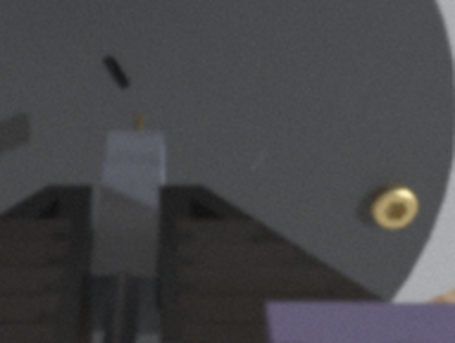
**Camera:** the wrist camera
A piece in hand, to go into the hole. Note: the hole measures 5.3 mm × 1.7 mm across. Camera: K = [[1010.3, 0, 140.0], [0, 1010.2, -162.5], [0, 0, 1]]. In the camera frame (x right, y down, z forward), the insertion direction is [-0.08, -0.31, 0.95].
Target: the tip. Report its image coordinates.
[139, 129]

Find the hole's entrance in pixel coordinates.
[116, 72]

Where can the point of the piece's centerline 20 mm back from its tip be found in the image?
[127, 252]

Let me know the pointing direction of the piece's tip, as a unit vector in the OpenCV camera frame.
[0.06, -0.36, 0.93]

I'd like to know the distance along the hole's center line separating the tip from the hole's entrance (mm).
11.0 mm

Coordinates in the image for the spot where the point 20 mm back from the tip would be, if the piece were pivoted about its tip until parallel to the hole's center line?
[154, 244]

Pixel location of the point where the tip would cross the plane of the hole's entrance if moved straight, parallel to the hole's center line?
[132, 79]

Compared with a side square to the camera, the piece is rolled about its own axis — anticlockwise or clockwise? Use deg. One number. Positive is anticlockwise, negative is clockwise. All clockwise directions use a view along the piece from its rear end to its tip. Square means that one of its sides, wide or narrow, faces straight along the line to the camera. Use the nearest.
5

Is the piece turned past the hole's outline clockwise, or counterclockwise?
clockwise

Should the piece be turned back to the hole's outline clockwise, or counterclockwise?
counterclockwise

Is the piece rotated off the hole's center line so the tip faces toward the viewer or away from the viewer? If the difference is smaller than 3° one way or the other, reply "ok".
ok

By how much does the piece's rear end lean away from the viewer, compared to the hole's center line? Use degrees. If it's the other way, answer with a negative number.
2

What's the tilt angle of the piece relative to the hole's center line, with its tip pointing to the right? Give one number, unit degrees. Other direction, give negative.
8

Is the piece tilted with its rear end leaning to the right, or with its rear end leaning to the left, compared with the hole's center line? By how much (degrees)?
left, 8°

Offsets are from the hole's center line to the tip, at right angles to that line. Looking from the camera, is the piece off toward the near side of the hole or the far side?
Far side

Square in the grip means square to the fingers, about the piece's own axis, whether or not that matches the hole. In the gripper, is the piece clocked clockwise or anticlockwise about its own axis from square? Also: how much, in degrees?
0°
